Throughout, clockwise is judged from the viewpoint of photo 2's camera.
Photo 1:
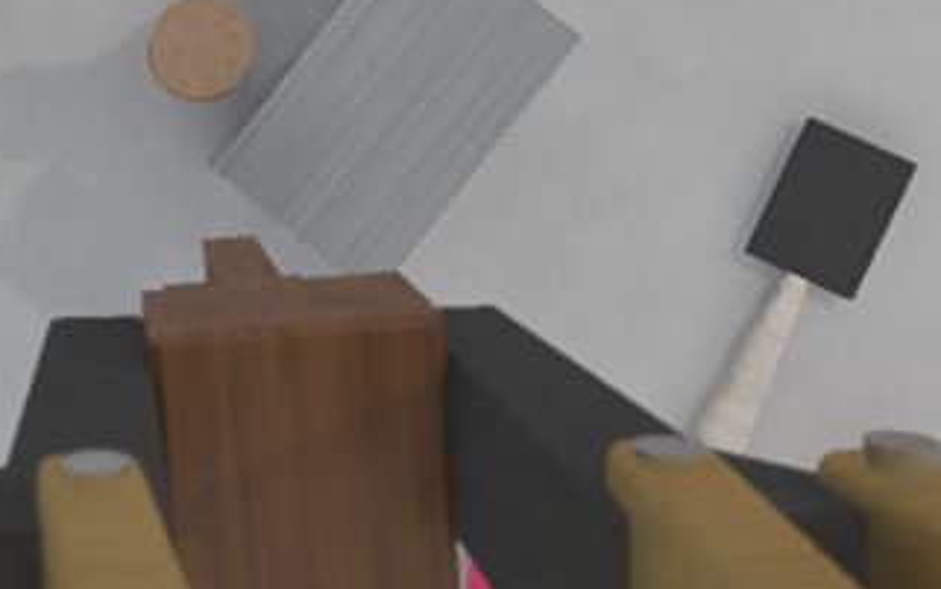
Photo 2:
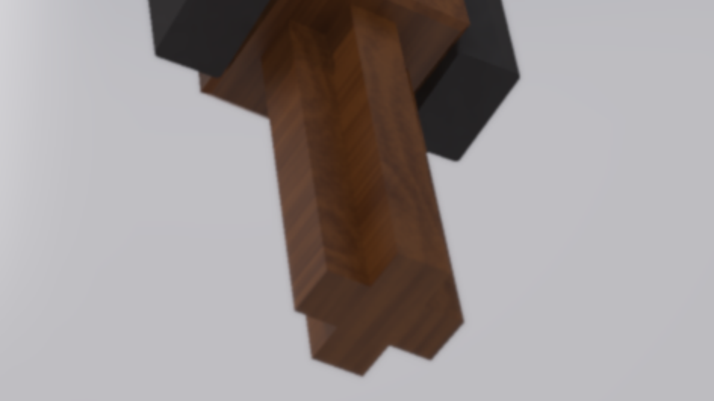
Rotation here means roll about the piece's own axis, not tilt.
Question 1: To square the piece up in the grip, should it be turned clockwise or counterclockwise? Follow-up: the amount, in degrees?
counterclockwise, 3 degrees
